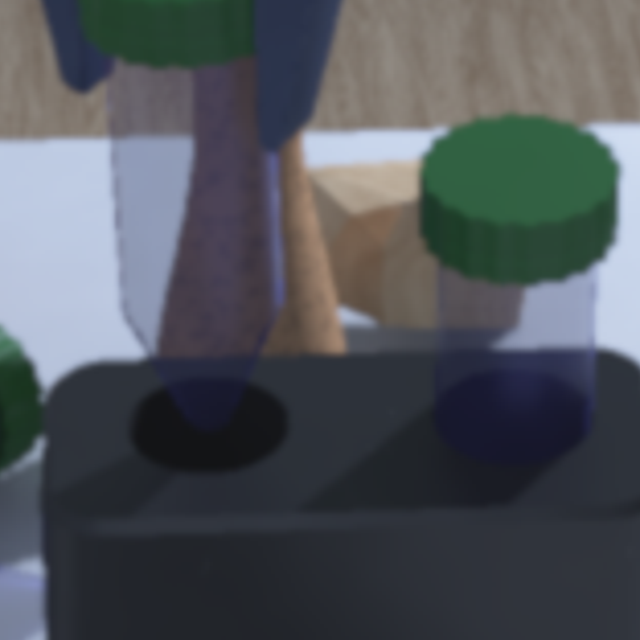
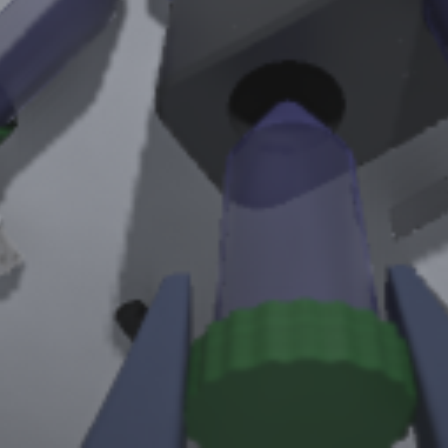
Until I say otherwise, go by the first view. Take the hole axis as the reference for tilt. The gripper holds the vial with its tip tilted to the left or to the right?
The tip is tilted to the right.

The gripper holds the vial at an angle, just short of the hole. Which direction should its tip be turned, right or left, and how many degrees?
Left, 2 degrees

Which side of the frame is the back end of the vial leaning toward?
Left
